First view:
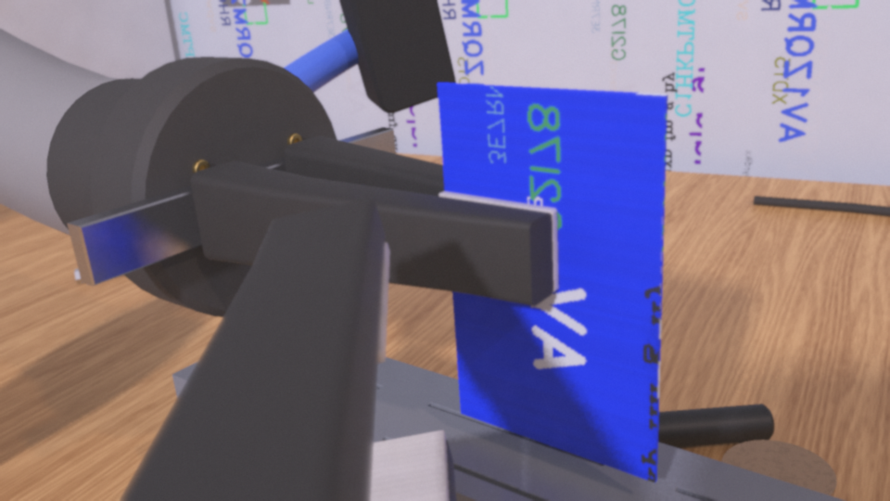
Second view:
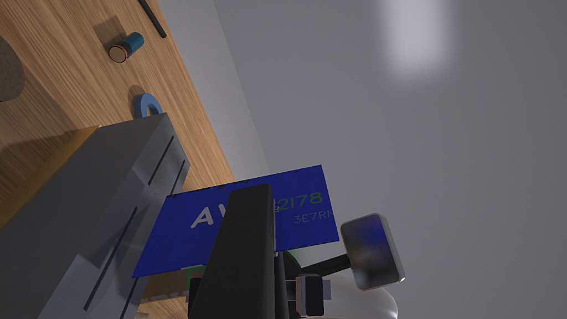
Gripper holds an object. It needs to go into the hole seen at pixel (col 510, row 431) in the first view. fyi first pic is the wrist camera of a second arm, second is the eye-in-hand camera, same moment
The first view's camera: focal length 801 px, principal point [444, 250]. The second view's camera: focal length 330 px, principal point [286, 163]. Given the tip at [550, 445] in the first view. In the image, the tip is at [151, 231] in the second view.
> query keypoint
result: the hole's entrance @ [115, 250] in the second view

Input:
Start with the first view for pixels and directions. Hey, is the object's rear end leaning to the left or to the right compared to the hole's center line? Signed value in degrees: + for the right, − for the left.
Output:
0
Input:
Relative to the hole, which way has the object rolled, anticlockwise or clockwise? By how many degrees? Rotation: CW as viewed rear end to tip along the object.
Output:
1° clockwise
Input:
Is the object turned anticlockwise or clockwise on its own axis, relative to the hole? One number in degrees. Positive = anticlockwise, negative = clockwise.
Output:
-1
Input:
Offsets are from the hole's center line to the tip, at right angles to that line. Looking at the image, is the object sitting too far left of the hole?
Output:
No
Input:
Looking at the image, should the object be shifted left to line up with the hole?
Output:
Yes
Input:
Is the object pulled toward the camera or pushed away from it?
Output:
pulled
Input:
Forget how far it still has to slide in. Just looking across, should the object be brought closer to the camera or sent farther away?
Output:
farther away
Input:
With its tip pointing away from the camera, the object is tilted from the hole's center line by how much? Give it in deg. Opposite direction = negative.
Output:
0
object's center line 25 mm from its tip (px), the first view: [548, 353]
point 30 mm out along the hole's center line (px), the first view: [505, 329]
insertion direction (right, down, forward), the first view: [0.07, 0.93, 0.35]
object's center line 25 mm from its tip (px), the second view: [201, 221]
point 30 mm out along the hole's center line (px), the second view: [183, 237]
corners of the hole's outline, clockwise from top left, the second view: [136, 206], [137, 209], [87, 309], [84, 306]
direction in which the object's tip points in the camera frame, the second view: [-0.98, 0.20, 0.08]
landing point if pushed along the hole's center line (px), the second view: [138, 233]
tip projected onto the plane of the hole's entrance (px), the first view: [551, 468]
